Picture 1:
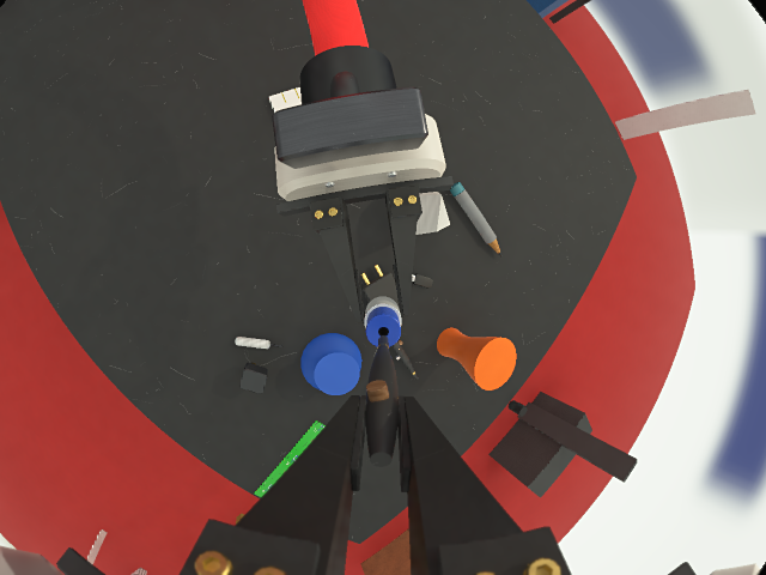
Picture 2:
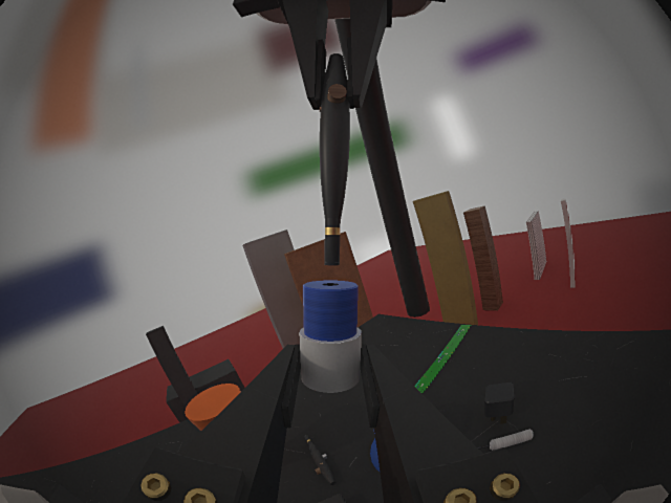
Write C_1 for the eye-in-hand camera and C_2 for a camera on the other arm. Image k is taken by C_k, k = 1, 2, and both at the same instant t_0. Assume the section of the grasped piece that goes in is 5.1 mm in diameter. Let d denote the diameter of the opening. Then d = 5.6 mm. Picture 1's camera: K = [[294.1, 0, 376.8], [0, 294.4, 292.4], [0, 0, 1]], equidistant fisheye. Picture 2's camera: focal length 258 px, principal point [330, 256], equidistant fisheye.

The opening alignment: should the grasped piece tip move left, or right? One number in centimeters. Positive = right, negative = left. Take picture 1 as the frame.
0.0
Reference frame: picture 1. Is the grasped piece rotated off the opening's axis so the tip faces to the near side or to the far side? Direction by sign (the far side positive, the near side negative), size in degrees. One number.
0.2
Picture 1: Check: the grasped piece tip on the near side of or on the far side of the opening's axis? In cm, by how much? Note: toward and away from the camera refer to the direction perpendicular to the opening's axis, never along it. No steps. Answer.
0.2 cm to the far side
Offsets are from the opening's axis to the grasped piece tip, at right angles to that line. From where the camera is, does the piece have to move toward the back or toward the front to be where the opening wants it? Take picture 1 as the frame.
front
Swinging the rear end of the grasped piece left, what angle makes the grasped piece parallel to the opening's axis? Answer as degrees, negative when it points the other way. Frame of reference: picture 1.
-1.3
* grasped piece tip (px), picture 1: [383, 340]
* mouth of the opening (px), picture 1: [383, 331]
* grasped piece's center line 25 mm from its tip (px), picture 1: [383, 361]
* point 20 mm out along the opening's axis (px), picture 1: [384, 346]
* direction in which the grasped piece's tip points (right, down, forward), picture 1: [0.03, -0.21, 0.98]
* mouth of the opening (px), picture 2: [330, 284]
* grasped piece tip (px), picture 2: [331, 264]
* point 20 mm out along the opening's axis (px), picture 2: [330, 223]
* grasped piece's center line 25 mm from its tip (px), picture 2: [333, 190]
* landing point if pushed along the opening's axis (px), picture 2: [331, 283]
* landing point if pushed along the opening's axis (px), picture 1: [383, 335]
